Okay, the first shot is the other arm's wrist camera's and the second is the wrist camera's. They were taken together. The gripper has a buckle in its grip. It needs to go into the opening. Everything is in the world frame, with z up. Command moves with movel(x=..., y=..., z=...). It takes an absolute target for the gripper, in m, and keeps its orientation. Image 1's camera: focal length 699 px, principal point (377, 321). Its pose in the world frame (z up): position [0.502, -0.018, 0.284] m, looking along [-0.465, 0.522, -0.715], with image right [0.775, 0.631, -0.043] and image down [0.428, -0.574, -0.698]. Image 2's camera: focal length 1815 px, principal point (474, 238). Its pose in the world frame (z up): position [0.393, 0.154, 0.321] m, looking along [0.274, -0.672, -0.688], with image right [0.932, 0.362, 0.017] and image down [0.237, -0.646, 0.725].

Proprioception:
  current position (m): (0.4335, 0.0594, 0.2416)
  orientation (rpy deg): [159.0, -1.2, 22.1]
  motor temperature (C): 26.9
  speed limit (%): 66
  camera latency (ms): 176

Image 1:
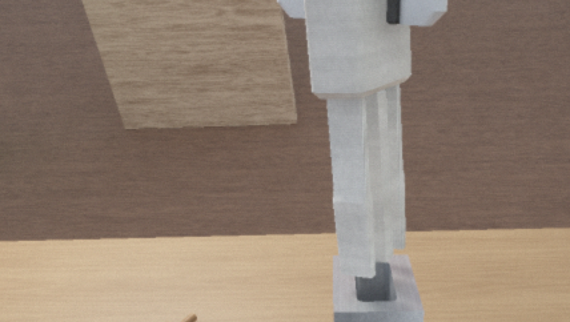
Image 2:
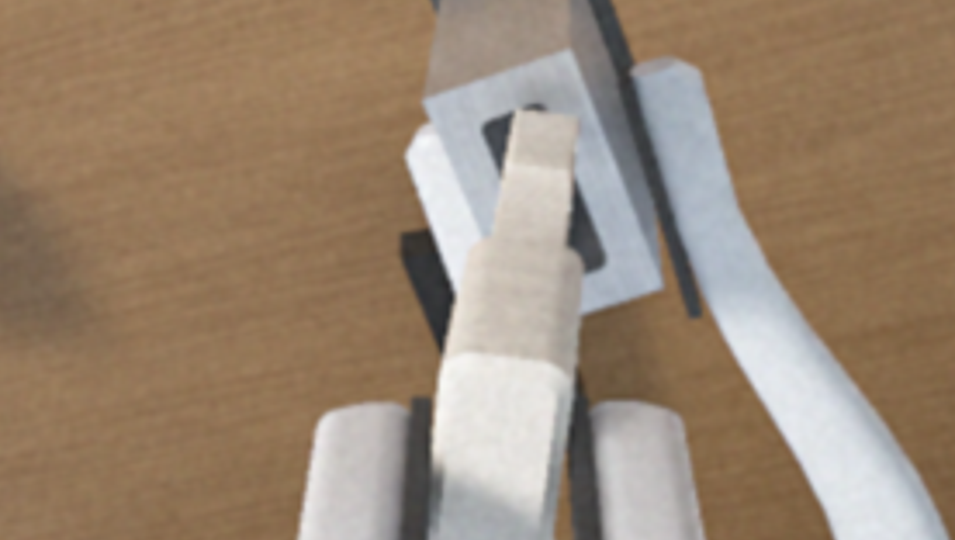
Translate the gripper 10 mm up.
movel(x=0.4335, y=0.0594, z=0.2516)
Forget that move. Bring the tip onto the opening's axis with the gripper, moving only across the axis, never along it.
movel(x=0.4347, y=0.0579, z=0.2423)
